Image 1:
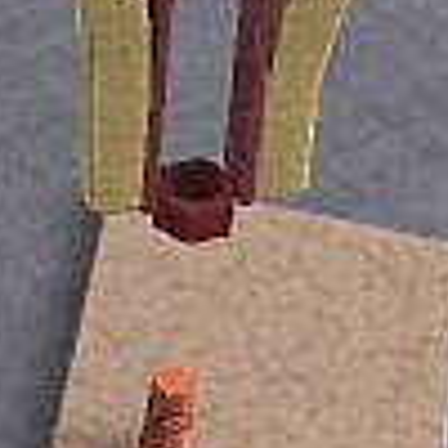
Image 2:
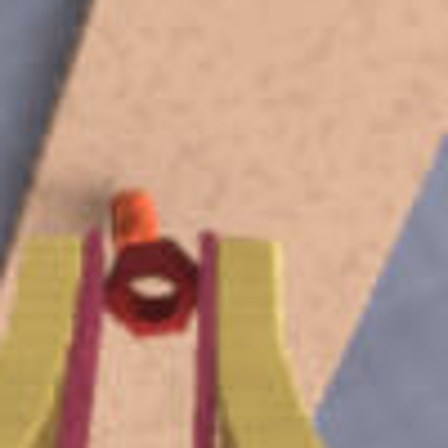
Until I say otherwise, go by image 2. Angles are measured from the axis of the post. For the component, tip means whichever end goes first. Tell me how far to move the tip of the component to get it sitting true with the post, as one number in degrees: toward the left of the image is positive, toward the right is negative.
7.0°

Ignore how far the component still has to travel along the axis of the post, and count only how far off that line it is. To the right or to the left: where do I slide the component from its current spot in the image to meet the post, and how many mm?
To the left, 1.6 mm

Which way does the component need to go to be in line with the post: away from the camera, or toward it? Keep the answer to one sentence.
It needs to go away from the camera.
